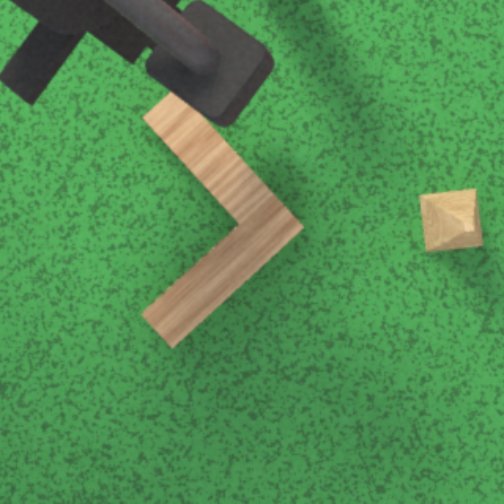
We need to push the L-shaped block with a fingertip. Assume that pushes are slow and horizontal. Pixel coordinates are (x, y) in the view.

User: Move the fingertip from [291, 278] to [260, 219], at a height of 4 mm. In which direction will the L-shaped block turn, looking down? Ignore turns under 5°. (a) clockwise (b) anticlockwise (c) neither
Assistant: b

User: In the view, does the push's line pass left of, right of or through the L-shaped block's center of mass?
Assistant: Right of it

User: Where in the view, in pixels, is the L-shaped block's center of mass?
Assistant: [216, 218]
